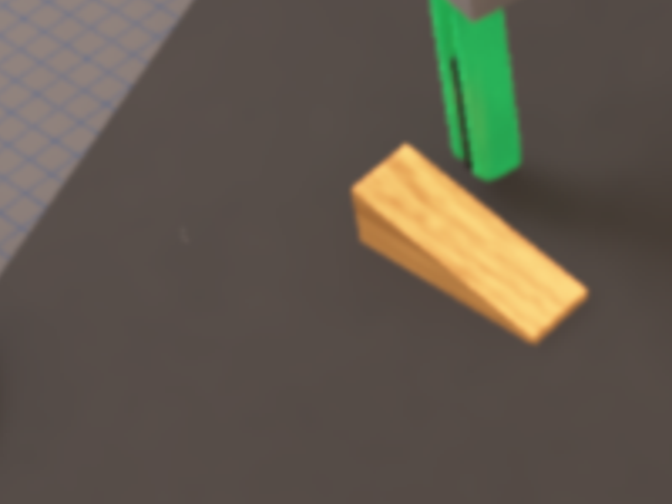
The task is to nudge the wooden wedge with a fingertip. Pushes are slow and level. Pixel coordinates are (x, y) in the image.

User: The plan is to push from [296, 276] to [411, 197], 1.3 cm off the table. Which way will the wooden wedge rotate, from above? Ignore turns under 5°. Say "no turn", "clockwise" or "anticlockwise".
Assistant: clockwise
